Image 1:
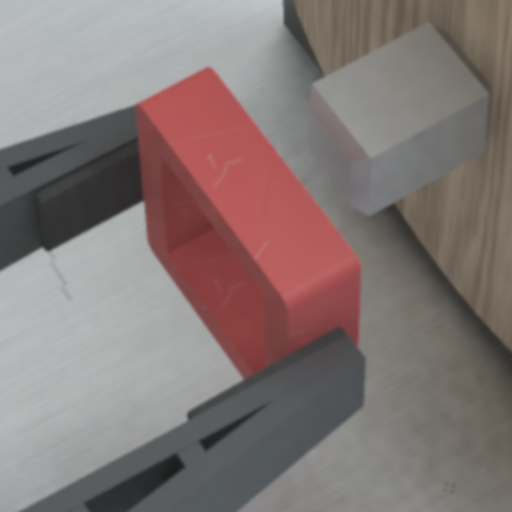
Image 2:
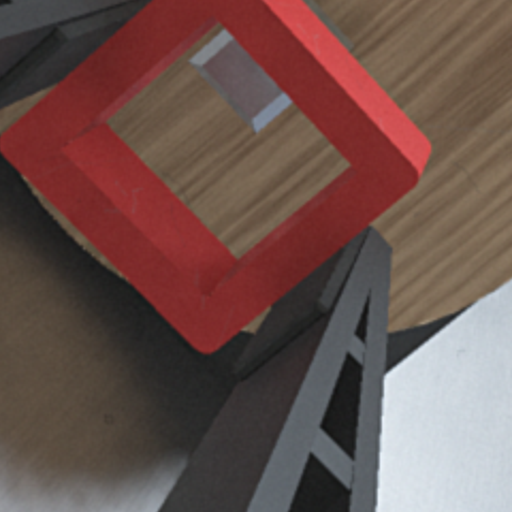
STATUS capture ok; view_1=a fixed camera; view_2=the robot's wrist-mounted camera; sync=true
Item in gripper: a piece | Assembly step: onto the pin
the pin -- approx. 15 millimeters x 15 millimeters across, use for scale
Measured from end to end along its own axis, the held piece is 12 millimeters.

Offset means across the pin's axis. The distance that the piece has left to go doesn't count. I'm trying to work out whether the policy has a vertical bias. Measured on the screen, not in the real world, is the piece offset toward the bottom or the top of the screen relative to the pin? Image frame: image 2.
Bottom
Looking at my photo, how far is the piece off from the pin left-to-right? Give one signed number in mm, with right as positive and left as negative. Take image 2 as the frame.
+2 mm
